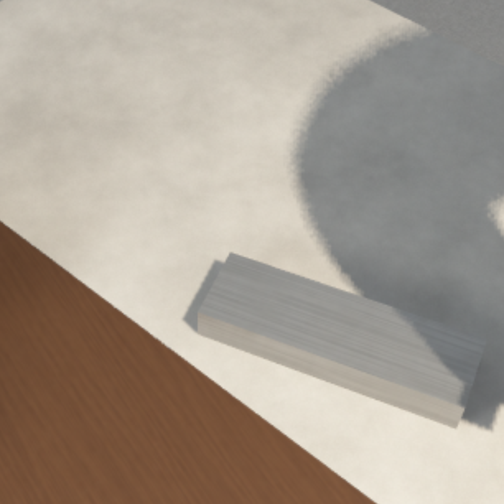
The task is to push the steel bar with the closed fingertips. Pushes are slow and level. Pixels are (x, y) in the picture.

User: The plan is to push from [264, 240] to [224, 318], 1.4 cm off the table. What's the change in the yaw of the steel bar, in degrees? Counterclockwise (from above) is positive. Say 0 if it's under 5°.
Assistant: 27
